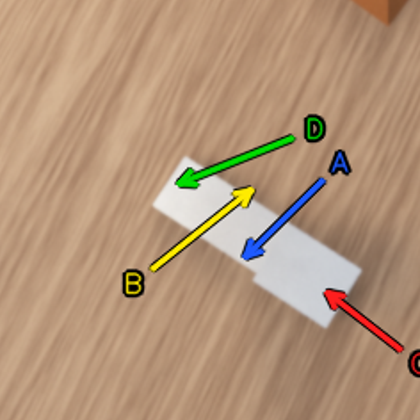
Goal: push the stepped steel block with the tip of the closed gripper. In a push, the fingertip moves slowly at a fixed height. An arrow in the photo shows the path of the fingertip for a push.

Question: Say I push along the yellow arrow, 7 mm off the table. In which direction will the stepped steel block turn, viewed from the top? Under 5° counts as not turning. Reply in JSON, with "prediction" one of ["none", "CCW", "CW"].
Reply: {"prediction": "CW"}

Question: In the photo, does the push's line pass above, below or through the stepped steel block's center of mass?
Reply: Above it

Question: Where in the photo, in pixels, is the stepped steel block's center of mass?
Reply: (281, 254)

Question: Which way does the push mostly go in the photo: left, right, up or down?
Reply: right

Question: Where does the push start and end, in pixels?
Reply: From (152, 268) to (250, 190)
